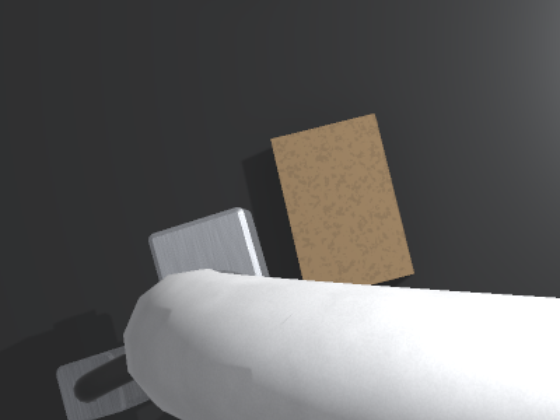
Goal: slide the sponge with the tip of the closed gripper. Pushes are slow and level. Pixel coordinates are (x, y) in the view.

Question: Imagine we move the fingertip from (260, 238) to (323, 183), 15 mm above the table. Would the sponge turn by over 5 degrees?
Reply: Yes.
